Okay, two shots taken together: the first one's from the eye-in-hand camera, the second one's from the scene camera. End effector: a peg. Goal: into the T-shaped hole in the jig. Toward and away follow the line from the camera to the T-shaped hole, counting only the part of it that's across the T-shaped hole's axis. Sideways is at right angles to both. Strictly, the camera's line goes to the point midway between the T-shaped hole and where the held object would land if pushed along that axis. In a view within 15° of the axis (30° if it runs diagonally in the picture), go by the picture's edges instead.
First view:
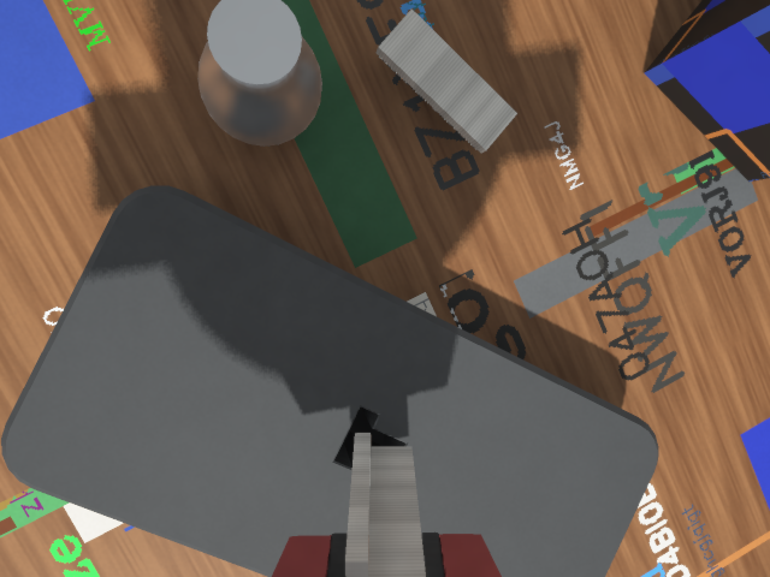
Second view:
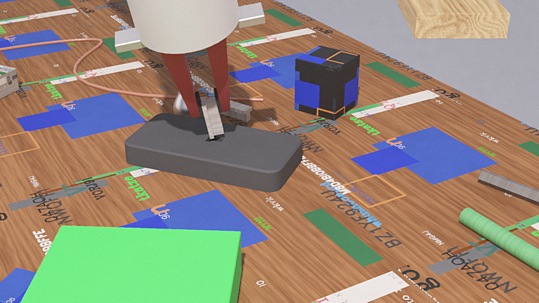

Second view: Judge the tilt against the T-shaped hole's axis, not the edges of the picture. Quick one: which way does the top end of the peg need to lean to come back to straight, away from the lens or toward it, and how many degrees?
Away from the lens, 14.6°
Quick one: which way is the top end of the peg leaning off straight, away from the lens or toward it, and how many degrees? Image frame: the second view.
Toward the lens, 14.6°
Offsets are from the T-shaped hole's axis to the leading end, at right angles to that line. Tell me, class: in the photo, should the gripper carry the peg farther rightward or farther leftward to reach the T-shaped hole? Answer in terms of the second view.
It should carry it farther leftward.
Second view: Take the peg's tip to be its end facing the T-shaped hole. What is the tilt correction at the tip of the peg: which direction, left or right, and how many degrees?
Left, 9.3°
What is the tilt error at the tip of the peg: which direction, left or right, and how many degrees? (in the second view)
Right, 9.3°
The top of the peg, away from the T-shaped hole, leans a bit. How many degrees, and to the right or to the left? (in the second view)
9.3° to the left
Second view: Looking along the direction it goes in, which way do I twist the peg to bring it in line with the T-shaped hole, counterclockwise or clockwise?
Twist it 28.5° clockwise.
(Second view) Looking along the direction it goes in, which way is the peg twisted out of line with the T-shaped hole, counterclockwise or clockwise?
It's twisted 28.5° counterclockwise out of line.
